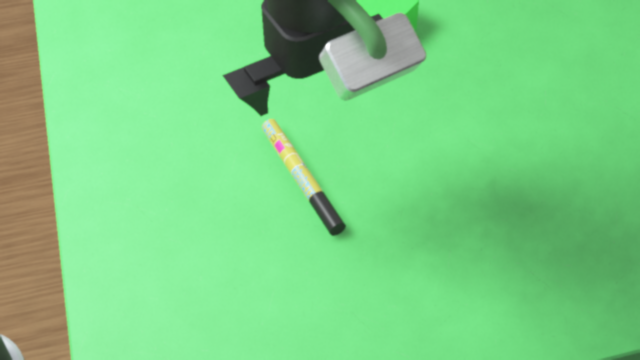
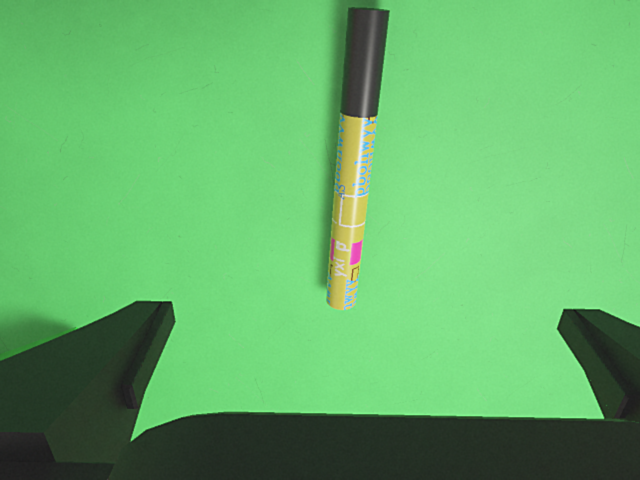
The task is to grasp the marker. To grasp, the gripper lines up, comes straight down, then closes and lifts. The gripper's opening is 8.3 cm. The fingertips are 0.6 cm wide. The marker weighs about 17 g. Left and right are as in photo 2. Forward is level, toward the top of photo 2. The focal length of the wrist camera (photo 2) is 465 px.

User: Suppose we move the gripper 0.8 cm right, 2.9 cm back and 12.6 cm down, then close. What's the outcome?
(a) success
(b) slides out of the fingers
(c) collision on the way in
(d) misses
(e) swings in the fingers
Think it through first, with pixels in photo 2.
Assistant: Open fingertips: (274, 194) and (446, 197)
Their height above the table: 0.3 cm
Way in: clear.
The fingers overlap it by 1.3 cm from their tips.
Width at the pads: 1.5 cm
Once gripped, the pads press on it head-on.
Weight: about 17 g
Center of mass: (352, 177), 1.1 cm horizontally from the middle of where it's gripped
The pads can hold that.
Answer: a

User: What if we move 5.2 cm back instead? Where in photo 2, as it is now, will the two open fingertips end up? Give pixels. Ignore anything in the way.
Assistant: (204, 463) and (510, 469)

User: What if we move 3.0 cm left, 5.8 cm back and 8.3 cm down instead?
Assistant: (179, 297) and (370, 300)

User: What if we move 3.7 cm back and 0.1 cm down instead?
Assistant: (198, 419) and (520, 425)

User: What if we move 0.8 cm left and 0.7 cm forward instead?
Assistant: (130, 285) and (527, 292)

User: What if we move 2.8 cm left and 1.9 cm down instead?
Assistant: (87, 262) and (416, 268)

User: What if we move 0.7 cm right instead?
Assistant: (204, 310) and (589, 318)
